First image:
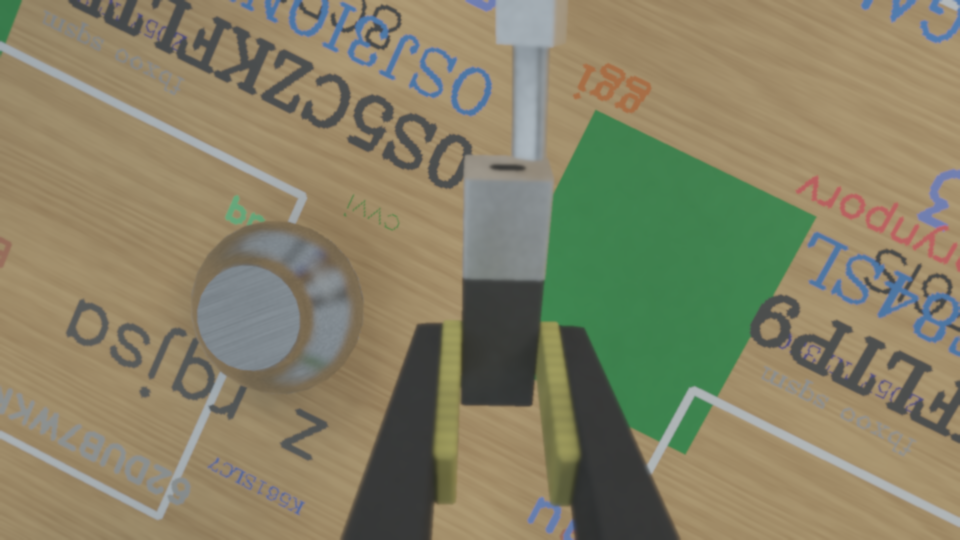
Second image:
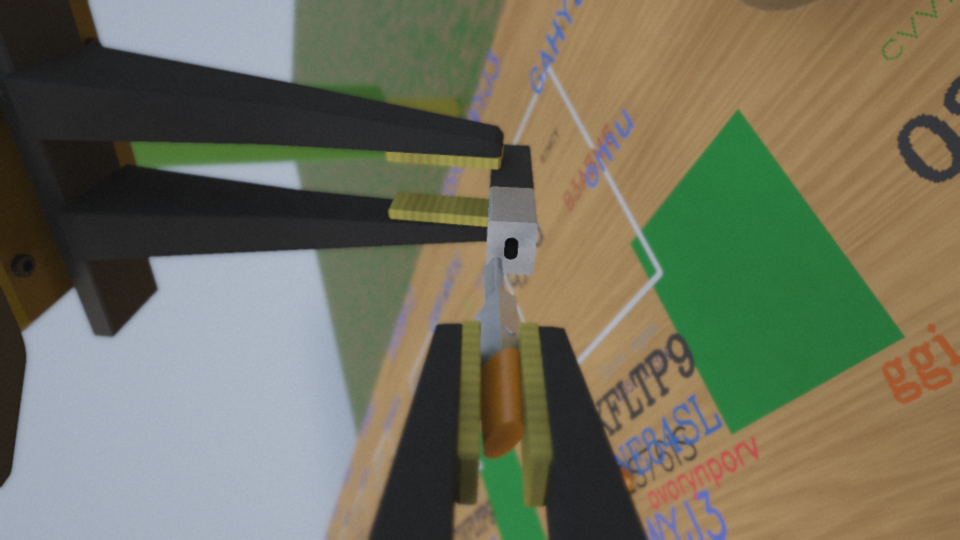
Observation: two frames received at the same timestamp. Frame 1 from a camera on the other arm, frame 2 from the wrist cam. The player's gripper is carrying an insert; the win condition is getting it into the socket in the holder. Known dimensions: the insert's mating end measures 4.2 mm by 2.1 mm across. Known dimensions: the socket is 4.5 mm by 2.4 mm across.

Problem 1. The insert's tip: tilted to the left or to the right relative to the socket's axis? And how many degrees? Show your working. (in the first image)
Tip at (528, 156)
10 mm back along its center line: (530, 66)
If it were straight, that would be at (535, 67)
The difference has a component of 4.6 px to the left
At about 9.3 px/mm, that's 4.6 / 9.3 = 0.5 mm
Its back end leans asin(0.5 / 10) = 3° that way, so its tip points to the right
=> Right, 3°
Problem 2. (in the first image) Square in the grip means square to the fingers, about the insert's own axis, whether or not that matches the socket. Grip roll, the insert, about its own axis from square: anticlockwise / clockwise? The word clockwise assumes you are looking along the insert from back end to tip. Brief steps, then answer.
Across its tip, its midline runs from (512, 154) to (545, 159)
Square in the fingers, that would run from (510, 157) to (546, 156)
So it's rolled about 30° clockwise
=> Clockwise
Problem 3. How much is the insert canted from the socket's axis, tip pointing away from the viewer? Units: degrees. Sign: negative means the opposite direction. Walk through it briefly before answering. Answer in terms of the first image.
Tip at (528, 156)
10 mm back along its center line: (530, 66)
If it were straight, that would be at (535, 67)
The difference has a component of 0.8 px away from the viewer
At about 1.93 px/mm, that's 0.8 / 1.93 = 0.4 mm
Its back end leans asin(0.4 / 10) = 2° that way, so its tip points toward the viewer
=> -2
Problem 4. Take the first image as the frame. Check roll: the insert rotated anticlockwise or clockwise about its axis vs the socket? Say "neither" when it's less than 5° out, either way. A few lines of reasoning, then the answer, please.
Across its tip, its midline runs from (512, 154) to (545, 159)
Matched to the socket, that would run from (510, 157) to (546, 156)
So it's rolled about 30° clockwise
=> Clockwise
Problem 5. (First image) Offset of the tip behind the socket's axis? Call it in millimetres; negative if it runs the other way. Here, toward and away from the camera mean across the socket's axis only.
-2.8
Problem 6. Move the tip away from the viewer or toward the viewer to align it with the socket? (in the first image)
Away
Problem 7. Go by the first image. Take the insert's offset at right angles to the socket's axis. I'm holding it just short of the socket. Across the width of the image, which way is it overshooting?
To the right.
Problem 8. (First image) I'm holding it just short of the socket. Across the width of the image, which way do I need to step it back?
To the left.
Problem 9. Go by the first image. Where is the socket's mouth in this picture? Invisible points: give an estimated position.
(507, 167)
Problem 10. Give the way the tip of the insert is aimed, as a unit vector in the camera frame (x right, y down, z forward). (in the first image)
[0.02, 0.89, 0.46]
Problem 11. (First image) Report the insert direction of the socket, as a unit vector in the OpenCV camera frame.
[-0.03, 0.87, 0.50]
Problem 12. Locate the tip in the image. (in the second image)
(493, 266)
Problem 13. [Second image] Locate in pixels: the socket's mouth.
(511, 248)
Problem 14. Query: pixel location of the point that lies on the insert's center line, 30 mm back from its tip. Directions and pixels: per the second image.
(499, 383)
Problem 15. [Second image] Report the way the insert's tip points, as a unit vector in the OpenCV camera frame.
[-0.01, -0.51, 0.86]
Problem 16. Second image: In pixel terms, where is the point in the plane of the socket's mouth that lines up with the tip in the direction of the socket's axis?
(493, 258)
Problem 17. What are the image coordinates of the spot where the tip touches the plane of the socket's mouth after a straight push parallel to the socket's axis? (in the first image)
(527, 176)
